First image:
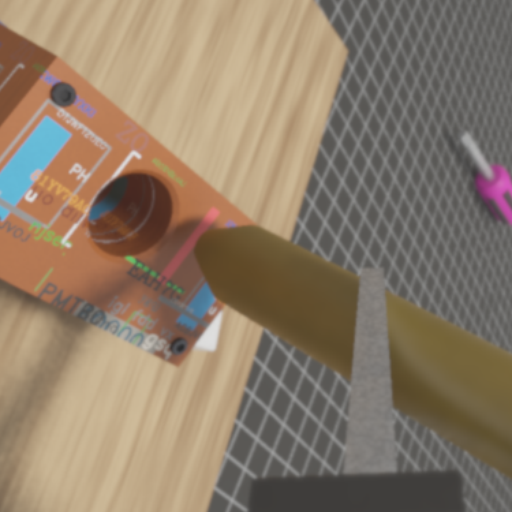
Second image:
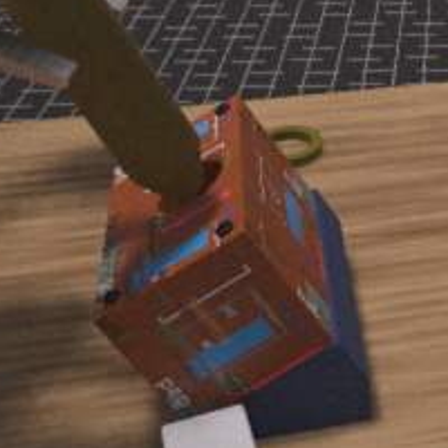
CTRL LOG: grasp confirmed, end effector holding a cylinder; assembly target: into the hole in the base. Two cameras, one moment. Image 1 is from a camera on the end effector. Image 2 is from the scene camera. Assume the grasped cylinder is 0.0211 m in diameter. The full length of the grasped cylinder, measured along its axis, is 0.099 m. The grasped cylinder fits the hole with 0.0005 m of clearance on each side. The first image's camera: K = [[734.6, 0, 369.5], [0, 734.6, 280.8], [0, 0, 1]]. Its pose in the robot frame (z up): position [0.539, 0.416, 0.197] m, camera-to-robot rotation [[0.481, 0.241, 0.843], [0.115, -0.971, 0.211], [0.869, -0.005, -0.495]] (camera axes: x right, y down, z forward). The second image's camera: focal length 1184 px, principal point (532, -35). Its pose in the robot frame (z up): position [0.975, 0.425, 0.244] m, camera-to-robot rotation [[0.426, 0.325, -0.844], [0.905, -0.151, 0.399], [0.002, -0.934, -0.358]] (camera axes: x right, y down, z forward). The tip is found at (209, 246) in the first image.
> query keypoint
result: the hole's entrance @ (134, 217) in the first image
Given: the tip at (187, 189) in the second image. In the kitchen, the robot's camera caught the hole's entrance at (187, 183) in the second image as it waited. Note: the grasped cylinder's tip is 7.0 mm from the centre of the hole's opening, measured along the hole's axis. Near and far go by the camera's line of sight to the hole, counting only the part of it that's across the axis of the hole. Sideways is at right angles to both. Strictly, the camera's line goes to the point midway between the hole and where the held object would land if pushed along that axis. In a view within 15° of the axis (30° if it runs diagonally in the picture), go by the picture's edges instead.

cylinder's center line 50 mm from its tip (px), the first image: (353, 327)
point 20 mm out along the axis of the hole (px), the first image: (176, 250)
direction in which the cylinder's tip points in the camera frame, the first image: [-0.76, -0.38, 0.53]
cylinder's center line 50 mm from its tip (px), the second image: (91, 53)
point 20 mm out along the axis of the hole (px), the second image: (147, 134)
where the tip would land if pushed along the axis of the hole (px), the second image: (202, 207)
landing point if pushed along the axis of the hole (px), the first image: (194, 235)
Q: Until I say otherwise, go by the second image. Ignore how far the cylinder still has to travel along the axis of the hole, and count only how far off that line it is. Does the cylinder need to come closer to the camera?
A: No.
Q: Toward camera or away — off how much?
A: 18.7 mm toward the camera.
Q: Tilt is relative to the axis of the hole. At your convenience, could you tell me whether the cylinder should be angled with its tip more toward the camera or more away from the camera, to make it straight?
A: Toward
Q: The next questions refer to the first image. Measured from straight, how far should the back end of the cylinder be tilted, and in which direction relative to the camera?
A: 5°, toward the camera
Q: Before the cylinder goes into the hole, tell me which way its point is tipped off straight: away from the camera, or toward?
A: Toward
